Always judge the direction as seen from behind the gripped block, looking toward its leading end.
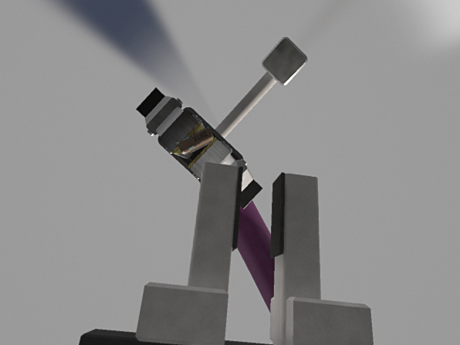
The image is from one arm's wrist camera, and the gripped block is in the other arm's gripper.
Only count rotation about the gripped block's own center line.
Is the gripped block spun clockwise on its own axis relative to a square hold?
No
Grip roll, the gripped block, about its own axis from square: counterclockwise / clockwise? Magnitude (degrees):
Counterclockwise, 19°
